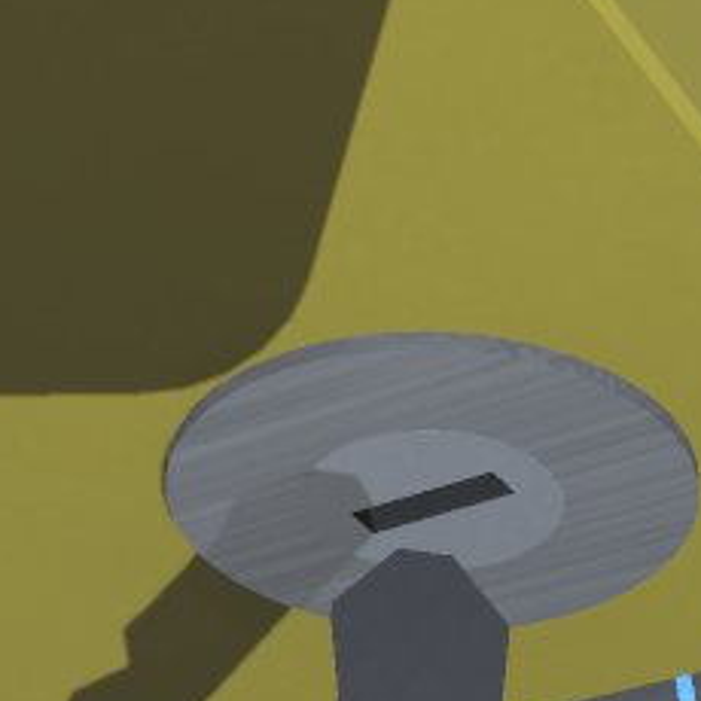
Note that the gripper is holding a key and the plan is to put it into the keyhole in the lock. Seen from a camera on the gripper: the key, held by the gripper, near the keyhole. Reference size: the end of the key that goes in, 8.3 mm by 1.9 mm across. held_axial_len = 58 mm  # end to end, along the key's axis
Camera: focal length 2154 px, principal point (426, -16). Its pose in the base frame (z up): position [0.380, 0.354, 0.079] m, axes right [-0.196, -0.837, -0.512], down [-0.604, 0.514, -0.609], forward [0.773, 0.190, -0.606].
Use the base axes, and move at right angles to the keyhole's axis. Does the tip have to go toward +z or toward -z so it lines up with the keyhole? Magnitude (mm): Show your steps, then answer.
Move to the right ≈ 0.3 mm, along [-0.22, -0.82, -0.52]
Move further from the camera ≈ 14.3 mm, along [0.13, 0.51, -0.85]
z: 0.3 × -0.52 + 14.3 × -0.85 = -12.3 mm
Answer: -z, 12.3 mm

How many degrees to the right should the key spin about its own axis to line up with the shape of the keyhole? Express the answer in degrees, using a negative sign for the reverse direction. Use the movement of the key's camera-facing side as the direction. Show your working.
Across its tip, its midline runs from (397, 557) to (451, 564)
Matched to the keyhole, that would run from (401, 565) to (447, 557)
So it's rolled about 34° to the right
Answer: -34

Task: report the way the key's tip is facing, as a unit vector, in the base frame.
[0.93, -0.36, -0.01]

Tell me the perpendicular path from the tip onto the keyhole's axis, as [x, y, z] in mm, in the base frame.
[1.9, 7.0, -12.4]

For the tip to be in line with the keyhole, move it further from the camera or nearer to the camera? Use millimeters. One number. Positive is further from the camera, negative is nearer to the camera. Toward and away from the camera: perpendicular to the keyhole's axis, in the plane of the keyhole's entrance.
14.3

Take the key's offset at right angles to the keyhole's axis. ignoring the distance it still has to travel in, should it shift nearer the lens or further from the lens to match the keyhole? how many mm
further from the lens, 14.3 mm

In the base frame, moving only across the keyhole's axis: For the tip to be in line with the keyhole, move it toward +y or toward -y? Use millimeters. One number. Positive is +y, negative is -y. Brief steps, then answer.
Move to the right ≈ 0.3 mm, along [-0.22, -0.82, -0.52]
Move further from the camera ≈ 14.3 mm, along [0.13, 0.51, -0.85]
y: 0.3 × -0.82 + 14.3 × 0.51 = 7.0 mm
Answer: 7.0

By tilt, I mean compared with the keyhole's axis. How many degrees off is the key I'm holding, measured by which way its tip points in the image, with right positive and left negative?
5°

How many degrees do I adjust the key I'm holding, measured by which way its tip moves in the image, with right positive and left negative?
-5°
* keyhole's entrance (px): (431, 502)
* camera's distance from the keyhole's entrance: 12.0 cm
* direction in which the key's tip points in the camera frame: [0.12, -0.74, 0.66]
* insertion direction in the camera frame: [0.03, -0.72, 0.70]
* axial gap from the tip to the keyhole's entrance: 11.6 mm
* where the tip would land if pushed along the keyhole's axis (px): (430, 349)
